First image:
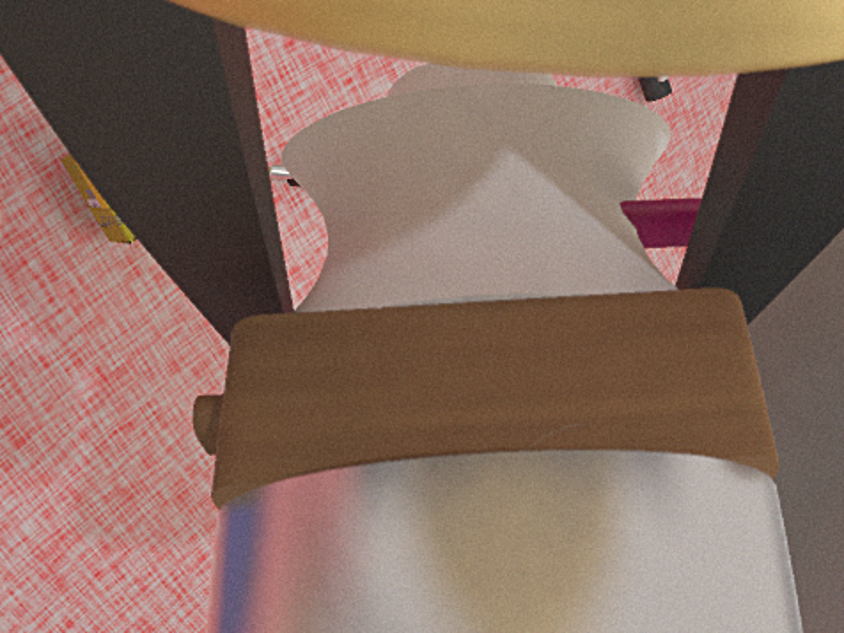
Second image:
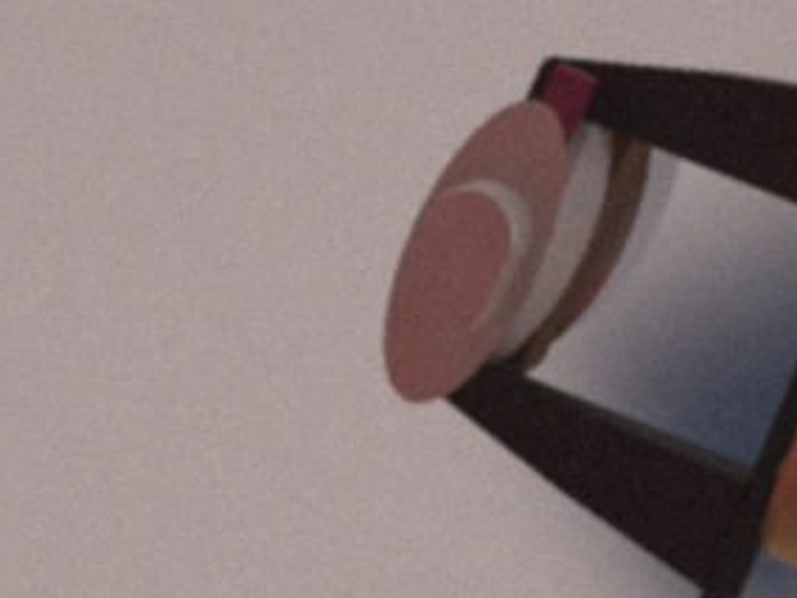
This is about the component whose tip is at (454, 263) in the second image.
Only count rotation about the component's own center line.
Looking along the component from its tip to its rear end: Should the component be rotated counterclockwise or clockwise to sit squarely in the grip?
Counterclockwise
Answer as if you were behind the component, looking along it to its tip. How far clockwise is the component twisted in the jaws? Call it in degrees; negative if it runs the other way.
-5.2
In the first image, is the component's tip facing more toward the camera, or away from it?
Away
